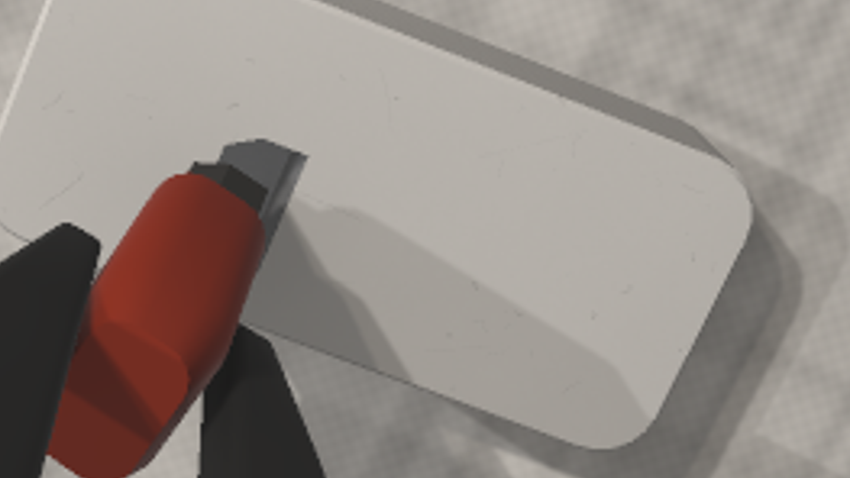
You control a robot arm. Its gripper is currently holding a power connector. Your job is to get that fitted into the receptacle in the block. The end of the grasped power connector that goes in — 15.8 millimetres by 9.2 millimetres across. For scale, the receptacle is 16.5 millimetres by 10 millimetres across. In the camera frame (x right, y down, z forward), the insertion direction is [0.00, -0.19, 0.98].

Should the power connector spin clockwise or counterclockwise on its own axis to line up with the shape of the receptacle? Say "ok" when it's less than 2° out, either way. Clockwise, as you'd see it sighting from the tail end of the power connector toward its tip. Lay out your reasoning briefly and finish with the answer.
Across its tip, its midline runs from [170, 196] to [234, 239]
Matched to the receptacle, that would run from [167, 202] to [237, 233]
So it's rolled about 11° clockwise
=> counterclockwise
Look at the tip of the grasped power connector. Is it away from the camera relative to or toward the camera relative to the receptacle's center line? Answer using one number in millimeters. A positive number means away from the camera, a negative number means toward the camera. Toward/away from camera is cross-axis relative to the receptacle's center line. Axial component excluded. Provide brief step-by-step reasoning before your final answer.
Tip at [202, 217], receptacle at [245, 201]
Gap along the axis ≈ 1.2 mm
Pushed straight in, it lands at [202, 213]
Its miss has a component of 15.1 px away from the camera
Scale that way ≈ 7.72 px/mm
Offset = 15.1 / 7.72 = 2.0 mm
=> +2.0
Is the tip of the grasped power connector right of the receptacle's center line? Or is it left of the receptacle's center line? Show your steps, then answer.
Tip at [202, 217], receptacle at [245, 201]
Gap along the axis ≈ 1.2 mm
Pushed straight in, it lands at [202, 213]
Its miss has a component of 41.5 px left
Scale that way ≈ 8.19 px/mm
Offset = 41.5 / 8.19 = 5.1 mm
=> left
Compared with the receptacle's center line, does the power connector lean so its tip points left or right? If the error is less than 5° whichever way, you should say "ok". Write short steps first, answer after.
Tip at [202, 217]
30 mm back along its center line: [144, 334]
If it were straight, that would be at [191, 337]
The difference has a component of 46.8 px left
At about 10.09 px/mm, that's 46.8 / 10.09 = 4.6 mm
Its tail end leans asin(4.6 / 30) = 9° that way, so its tip points right
=> right
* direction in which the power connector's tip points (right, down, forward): [0.15, -0.18, 0.97]
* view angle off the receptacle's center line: 22°
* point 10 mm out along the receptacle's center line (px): [244, 234]
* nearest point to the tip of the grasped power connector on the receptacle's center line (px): [245, 204]
